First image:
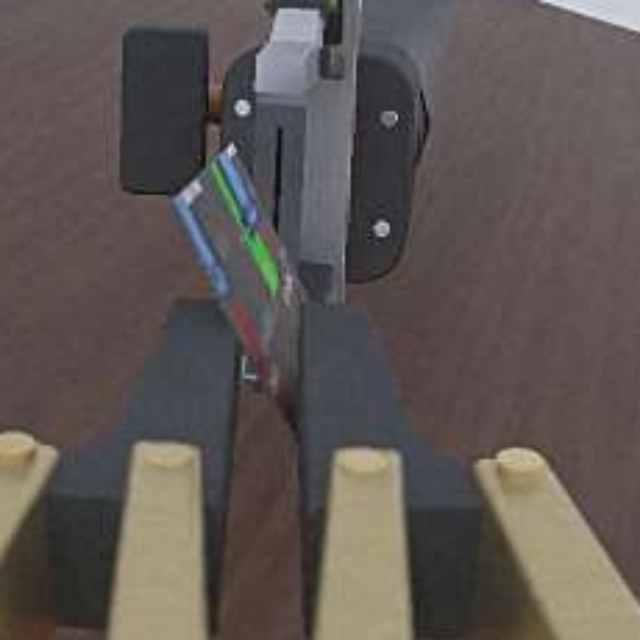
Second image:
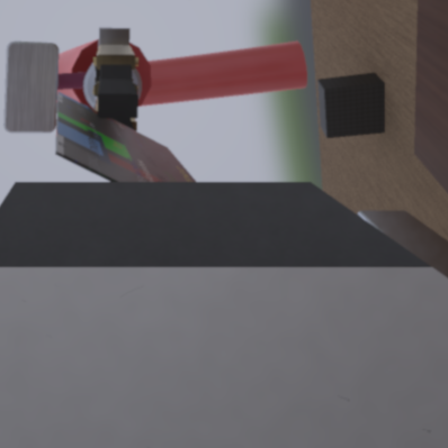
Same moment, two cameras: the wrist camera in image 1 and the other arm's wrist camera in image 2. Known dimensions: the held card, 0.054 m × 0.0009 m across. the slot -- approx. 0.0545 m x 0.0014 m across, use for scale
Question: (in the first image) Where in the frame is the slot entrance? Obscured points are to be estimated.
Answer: (274, 246)
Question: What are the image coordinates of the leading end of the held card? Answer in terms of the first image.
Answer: (285, 257)
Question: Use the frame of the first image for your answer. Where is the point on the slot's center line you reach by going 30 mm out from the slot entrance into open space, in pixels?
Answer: (273, 290)
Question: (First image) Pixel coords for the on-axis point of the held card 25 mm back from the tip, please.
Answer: (281, 282)
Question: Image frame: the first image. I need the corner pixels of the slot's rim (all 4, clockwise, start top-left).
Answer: (277, 130), (283, 130), (272, 354), (266, 353)
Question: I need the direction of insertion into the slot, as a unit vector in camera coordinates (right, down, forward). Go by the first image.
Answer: [0.00, -0.16, 0.99]
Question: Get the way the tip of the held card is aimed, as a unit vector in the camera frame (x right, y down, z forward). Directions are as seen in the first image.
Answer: [0.04, -0.05, 1.00]
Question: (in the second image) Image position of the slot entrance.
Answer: (162, 206)
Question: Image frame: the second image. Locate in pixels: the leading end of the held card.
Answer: (157, 202)
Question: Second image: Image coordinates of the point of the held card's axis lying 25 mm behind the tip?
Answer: (138, 167)
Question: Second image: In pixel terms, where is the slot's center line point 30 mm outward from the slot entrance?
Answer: (149, 166)
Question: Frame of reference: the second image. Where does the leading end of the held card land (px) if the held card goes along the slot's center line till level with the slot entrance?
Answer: (161, 217)
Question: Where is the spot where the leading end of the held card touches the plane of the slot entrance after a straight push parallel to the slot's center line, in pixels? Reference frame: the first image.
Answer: (285, 245)
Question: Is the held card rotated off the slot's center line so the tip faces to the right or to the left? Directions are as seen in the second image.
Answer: right
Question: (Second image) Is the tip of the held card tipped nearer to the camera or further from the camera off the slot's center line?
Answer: further
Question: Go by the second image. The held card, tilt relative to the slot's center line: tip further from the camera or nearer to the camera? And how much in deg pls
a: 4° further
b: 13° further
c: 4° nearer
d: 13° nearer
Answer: a
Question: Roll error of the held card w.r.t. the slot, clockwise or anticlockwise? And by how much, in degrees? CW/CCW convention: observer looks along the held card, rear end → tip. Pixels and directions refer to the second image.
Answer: 28° anticlockwise
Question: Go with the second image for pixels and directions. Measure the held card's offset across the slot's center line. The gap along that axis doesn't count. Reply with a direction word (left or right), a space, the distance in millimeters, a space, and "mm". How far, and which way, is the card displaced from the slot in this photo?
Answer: left 0.9 mm
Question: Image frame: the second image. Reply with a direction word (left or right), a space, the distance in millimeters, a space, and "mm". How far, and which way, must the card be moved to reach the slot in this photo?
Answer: right 0.9 mm
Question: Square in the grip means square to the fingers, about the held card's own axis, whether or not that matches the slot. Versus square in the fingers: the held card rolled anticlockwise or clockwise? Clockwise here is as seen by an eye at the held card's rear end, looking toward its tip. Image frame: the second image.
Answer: anticlockwise
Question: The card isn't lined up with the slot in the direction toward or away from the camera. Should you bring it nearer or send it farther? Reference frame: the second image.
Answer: Nearer
